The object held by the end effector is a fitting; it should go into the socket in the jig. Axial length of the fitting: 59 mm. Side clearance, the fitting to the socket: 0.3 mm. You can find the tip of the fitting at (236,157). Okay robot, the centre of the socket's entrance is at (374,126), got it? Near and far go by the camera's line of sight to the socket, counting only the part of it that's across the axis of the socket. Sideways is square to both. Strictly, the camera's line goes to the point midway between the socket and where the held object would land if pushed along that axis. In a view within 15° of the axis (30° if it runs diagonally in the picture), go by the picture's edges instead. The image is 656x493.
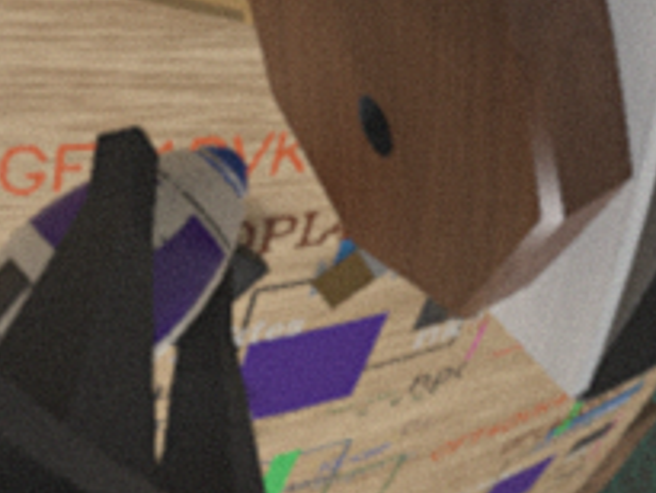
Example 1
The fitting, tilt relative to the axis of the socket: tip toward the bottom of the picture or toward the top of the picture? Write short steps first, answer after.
Tip at (236,157)
10 mm back along its center line: (194,197)
If it were straight, that would be at (181,176)
The difference has a component of 23.6 px toward the bottom of the picture
At about 5.86 px/mm, that's 23.6 / 5.86 = 4.0 mm
Its rear end leans asin(4.0 / 10) = 24° that way, so its tip points toward the top of the picture
Final answer: up
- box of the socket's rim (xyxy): [358, 96, 392, 157]
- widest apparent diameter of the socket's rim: 65 px
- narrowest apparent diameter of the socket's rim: 26 px
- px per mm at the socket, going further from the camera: 2.1
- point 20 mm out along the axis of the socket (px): (276,164)
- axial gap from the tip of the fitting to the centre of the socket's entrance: 27.1 mm
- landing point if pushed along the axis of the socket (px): (375,105)
